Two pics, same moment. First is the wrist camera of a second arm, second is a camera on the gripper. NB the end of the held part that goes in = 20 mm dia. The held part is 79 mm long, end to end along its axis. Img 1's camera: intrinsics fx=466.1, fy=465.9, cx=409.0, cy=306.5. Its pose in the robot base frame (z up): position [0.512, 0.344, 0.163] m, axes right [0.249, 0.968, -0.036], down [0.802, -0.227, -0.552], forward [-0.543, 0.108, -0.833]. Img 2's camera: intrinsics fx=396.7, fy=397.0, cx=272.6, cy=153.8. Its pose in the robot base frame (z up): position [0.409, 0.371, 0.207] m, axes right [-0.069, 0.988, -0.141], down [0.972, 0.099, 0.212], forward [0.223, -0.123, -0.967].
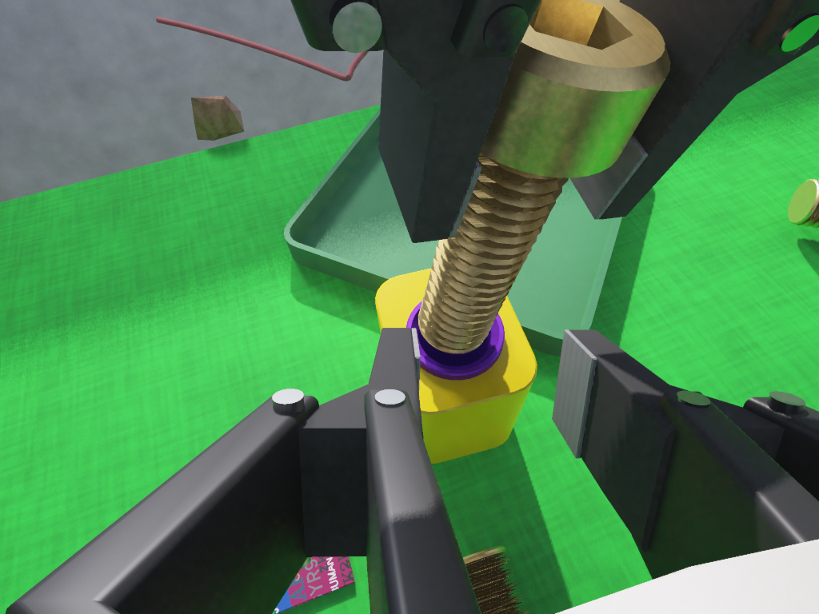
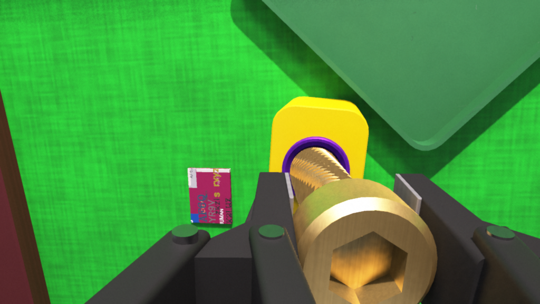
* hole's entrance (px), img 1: [455, 330]
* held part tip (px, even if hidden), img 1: [452, 325]
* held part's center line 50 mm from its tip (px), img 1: [508, 179]
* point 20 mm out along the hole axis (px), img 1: [458, 288]
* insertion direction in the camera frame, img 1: [0.04, 0.55, 0.83]
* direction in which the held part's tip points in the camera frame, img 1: [-0.14, 0.58, 0.80]
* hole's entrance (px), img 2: [315, 171]
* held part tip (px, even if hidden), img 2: [313, 170]
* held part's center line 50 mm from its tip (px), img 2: [339, 218]
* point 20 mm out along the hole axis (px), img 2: [313, 185]
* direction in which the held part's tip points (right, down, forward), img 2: [-0.04, -0.23, 0.97]
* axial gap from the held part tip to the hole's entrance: 1.8 mm
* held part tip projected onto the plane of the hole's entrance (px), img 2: [313, 169]
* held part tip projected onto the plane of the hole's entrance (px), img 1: [451, 328]

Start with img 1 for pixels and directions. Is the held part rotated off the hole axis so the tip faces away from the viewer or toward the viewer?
toward

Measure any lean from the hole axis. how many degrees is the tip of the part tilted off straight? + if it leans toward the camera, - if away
+4°

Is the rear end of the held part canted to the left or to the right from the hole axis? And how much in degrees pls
right, 10°

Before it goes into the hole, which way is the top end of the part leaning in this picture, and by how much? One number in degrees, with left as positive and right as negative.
-10°

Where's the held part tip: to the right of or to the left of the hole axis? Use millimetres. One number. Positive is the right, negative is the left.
-0.9

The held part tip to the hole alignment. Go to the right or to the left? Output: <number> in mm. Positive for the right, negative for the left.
0.9

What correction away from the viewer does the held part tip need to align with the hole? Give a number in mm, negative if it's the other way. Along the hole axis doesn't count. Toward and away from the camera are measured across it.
-0.4
